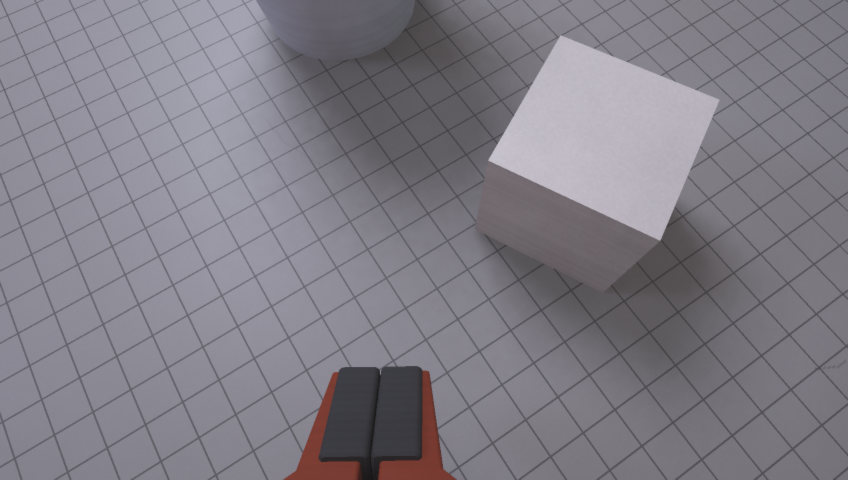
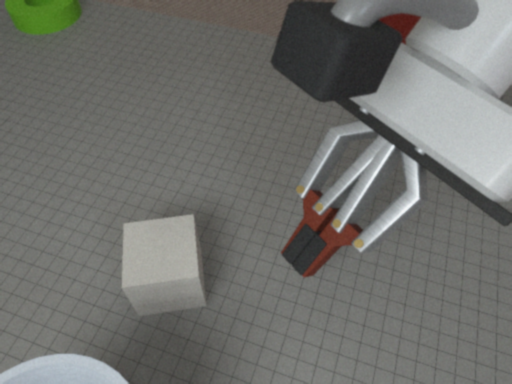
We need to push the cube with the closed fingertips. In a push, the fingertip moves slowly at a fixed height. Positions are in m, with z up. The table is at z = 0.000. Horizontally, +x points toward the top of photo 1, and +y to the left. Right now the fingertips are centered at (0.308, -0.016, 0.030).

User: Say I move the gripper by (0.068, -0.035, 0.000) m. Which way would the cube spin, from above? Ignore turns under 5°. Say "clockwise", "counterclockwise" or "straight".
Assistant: clockwise

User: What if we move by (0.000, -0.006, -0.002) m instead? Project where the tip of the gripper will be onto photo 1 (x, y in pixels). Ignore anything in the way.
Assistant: (409, 395)

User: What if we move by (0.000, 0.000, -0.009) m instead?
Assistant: (385, 398)

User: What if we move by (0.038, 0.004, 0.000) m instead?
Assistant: (371, 224)

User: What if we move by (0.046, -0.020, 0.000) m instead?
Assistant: (473, 191)

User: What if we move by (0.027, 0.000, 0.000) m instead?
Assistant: (385, 271)

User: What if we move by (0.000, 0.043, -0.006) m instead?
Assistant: (186, 397)
